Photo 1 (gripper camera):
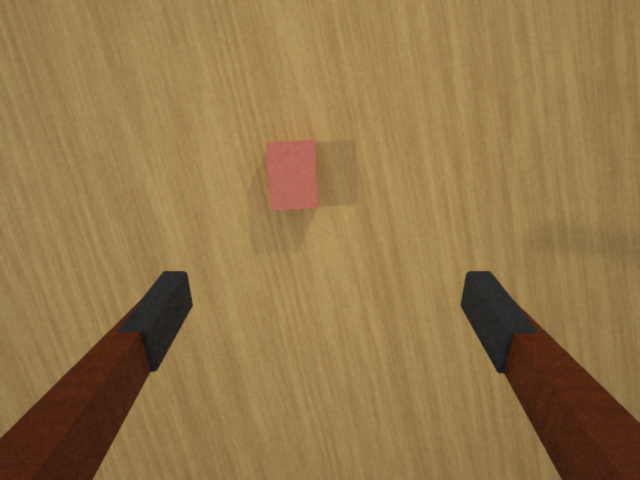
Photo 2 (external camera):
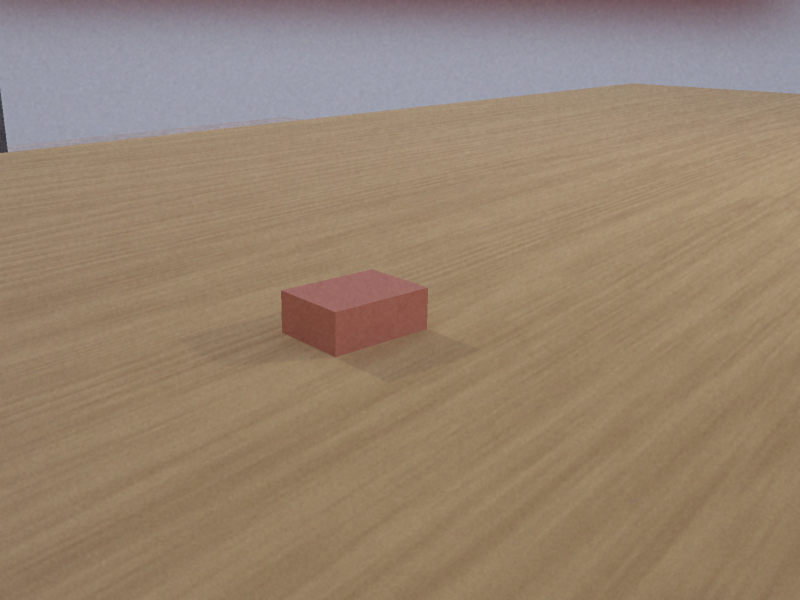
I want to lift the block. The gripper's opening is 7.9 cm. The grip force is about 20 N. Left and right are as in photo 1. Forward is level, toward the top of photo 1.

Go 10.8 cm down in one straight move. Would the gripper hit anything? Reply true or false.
true
